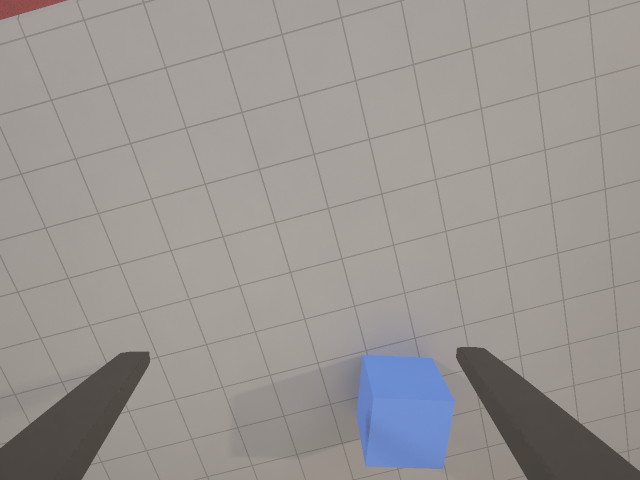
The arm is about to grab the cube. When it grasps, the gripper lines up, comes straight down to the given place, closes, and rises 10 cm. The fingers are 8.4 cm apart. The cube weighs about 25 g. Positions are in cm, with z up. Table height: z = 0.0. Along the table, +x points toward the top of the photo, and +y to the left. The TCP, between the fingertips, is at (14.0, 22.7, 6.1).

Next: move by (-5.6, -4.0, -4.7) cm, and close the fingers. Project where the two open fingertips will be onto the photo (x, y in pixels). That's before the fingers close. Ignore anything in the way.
(300, 417) and (501, 414)

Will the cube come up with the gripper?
Yes.

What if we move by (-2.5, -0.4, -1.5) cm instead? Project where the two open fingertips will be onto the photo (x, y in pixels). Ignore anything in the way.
(184, 402) and (445, 398)

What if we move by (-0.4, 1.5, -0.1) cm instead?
(98, 368) and (402, 363)

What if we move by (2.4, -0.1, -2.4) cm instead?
(170, 246) and (439, 245)
